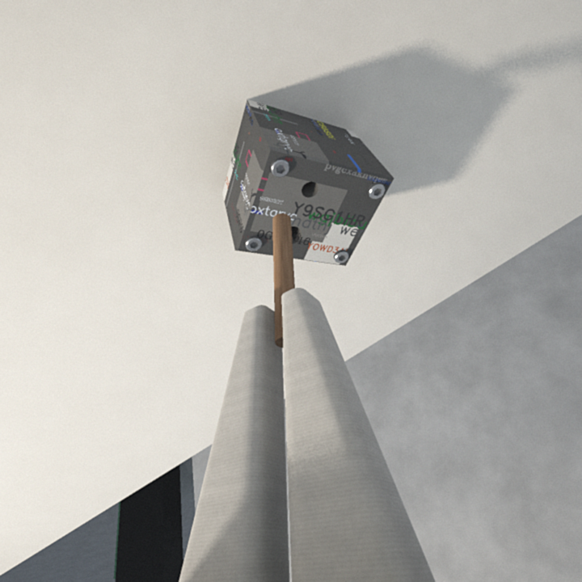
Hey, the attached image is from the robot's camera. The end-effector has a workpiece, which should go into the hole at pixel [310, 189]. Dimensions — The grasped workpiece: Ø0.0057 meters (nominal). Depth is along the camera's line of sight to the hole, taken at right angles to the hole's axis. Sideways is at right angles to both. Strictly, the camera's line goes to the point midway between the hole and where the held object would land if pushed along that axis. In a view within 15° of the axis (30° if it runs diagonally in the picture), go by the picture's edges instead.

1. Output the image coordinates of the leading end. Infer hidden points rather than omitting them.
[281, 220]
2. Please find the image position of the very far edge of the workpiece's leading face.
[285, 226]
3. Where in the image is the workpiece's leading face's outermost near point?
[278, 213]
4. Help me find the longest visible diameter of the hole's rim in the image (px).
18
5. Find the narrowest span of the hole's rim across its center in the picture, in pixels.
15
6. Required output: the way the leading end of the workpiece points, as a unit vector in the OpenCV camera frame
[-0.04, -0.80, 0.60]
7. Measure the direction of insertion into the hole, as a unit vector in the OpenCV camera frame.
[-0.23, -0.68, 0.69]
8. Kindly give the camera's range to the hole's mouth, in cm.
13.9 cm
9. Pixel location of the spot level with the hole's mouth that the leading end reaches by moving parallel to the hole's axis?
[270, 191]
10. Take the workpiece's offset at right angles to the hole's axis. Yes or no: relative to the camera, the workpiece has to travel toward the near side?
No
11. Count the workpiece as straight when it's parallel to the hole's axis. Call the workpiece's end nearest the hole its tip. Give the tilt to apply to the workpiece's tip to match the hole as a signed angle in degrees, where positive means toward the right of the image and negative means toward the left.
-14°
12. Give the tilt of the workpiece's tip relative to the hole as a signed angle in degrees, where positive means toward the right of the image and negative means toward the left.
+14°
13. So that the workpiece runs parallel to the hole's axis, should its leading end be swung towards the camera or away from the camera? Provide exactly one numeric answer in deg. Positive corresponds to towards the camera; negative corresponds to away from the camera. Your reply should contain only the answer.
-4
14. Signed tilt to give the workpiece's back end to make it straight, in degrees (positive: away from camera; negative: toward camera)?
-4°
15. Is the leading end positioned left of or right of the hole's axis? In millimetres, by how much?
12.5 mm left
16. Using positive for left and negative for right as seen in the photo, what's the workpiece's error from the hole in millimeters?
+12.5 mm
